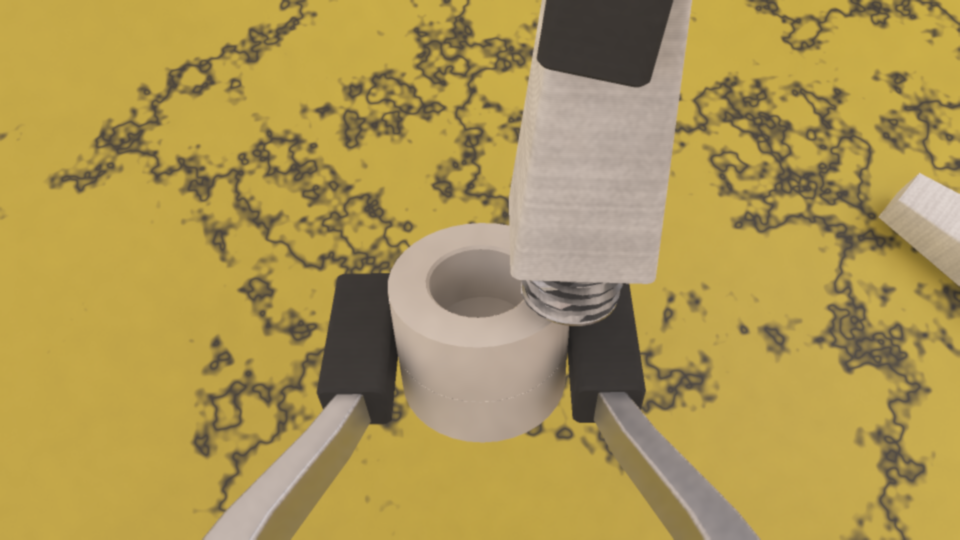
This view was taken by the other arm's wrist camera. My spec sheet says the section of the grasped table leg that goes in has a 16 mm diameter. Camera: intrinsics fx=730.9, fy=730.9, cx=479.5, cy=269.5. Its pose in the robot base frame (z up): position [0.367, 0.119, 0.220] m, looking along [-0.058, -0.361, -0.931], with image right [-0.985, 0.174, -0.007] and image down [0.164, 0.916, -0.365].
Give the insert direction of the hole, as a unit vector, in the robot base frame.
[0.05, 0.45, -0.89]
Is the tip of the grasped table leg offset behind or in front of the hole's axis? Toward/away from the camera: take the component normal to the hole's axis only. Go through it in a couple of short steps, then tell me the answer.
Leading end at [569, 292], hole at [479, 279]
Gap along the axis ≈ 0.6 mm
Pushed straight in, it lands at [569, 295]
Its miss has a component of 15.3 px toward the viewer
Scale that way ≈ 4.18 px/mm
Offset = 15.3 / 4.18 = 3.7 mm
Answer: in front
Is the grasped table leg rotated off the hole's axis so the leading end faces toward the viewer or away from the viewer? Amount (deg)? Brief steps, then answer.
If it were straight, the grasped table leg would be seen about 47° from end-on
It's seen about 47° from end-on
Its rear end leans 47 - 47 = 0°
Answer: 0°
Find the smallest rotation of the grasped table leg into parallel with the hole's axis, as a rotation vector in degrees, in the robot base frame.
[1, 3, 2]
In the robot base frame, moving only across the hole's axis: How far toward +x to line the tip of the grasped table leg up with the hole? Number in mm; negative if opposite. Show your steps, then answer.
Move to the right ≈ -14.6 mm, along [-0.98, 0.20, 0.05]
Move away from the viewer ≈ 3.7 mm, along [-0.20, -0.87, -0.45]
x: -14.6 × -0.98 + 3.7 × -0.2 = 13.6 mm
Answer: +13.6
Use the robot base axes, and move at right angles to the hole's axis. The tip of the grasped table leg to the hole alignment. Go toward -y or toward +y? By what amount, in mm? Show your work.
Move to the right ≈ -14.6 mm, along [-0.98, 0.20, 0.05]
Move away from the viewer ≈ 3.7 mm, along [-0.20, -0.87, -0.45]
y: -14.6 × 0.2 + 3.7 × -0.87 = -6.1 mm
Answer: -y, 6.1 mm
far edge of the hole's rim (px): [481, 247]
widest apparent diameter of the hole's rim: 101 px
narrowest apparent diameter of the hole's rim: 68 px
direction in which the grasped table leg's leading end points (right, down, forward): [-0.03, 0.74, 0.67]
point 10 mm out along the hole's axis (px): [477, 231]
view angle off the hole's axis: 48°
